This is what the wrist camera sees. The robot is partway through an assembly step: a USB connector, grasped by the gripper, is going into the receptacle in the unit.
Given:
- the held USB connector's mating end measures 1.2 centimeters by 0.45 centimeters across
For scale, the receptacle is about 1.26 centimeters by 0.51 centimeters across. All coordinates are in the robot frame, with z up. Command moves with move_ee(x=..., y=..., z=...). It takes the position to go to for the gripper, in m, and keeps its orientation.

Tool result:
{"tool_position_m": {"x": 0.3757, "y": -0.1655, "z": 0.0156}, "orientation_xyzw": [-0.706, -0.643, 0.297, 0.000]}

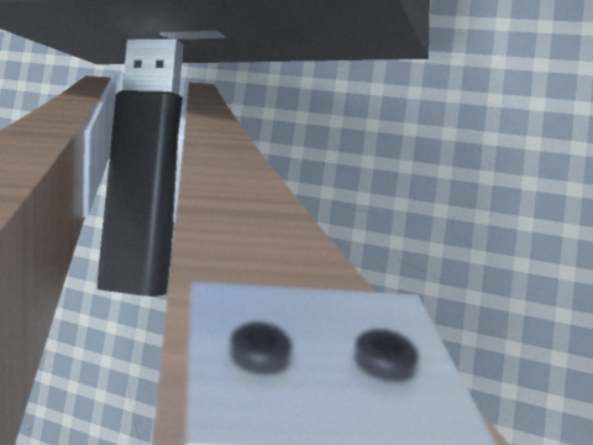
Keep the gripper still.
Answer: move_ee(x=0.3757, y=-0.1655, z=0.0156)
